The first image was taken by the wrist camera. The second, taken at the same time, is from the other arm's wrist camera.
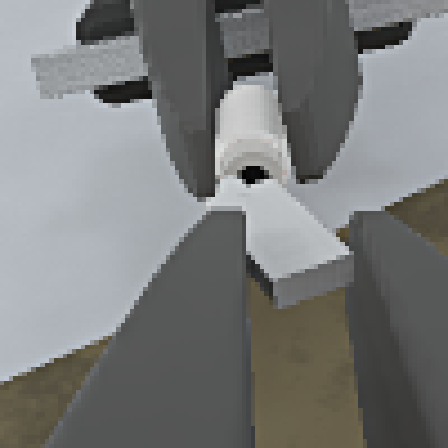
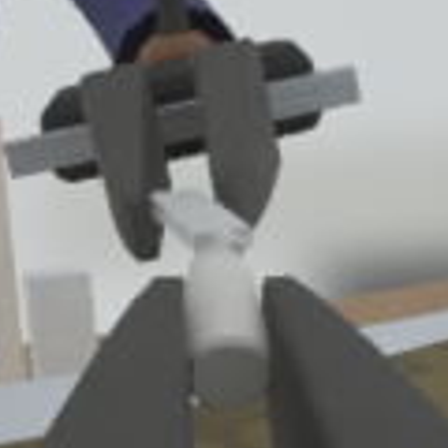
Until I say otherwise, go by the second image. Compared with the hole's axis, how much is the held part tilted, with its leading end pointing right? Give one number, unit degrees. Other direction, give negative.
19

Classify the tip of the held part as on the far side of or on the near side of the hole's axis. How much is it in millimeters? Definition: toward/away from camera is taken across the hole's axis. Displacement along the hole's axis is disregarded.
Near side, 1.2 mm
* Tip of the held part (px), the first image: (228, 188)
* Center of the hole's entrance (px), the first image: (253, 181)
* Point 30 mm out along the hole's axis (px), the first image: (256, 249)
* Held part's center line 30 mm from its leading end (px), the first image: (291, 255)
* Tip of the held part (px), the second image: (235, 250)
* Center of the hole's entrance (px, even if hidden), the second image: (216, 271)
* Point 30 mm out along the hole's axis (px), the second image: (209, 217)
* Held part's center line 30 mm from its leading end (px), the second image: (186, 210)
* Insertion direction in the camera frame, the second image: [0.00, 0.32, -0.95]
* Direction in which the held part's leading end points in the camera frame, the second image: [0.31, 0.24, -0.92]
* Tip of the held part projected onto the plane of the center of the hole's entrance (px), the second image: (237, 262)
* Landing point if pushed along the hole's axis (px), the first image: (228, 176)
